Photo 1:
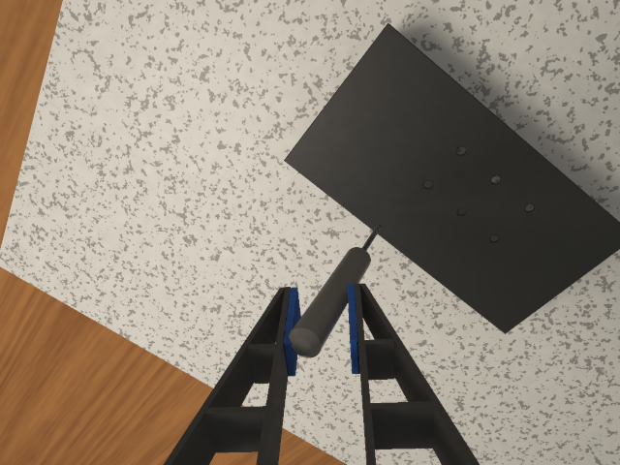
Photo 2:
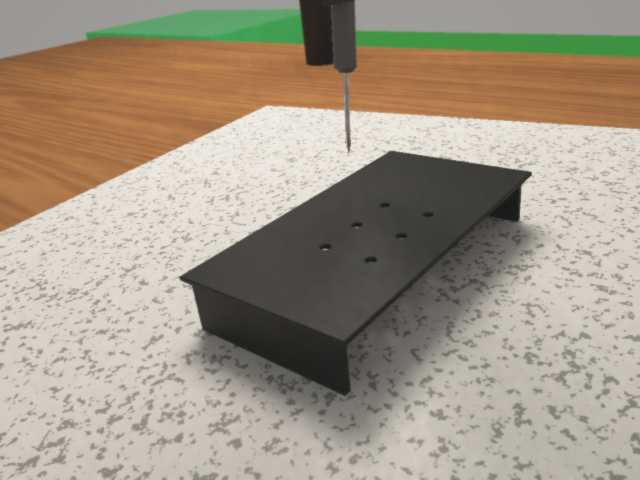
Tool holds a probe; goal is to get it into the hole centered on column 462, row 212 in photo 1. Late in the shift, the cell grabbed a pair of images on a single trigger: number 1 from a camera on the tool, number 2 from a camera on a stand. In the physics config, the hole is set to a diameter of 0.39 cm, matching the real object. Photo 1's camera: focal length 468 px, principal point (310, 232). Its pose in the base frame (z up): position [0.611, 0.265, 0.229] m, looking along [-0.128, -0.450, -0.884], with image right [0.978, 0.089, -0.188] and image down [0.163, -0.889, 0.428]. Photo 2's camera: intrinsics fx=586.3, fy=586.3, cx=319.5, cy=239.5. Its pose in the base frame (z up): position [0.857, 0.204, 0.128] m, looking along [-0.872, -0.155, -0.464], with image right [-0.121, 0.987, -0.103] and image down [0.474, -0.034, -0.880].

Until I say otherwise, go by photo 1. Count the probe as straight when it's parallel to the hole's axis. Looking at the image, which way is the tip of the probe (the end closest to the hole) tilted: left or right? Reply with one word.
right
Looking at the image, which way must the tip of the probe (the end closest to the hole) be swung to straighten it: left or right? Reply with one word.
left
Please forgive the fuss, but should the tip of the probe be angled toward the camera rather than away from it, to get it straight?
Yes
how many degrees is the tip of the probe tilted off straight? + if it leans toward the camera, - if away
-4°
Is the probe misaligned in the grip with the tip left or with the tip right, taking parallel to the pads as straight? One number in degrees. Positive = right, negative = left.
18
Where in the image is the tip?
(380, 224)
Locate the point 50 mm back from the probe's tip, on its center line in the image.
(347, 275)
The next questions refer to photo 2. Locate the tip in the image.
(348, 153)
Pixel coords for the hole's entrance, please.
(356, 224)
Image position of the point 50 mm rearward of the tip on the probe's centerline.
(344, 32)
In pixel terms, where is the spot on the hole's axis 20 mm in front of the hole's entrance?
(353, 177)
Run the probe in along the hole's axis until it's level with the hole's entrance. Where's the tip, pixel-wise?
(351, 189)
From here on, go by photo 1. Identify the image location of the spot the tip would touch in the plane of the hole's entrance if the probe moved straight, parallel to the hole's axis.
(382, 209)
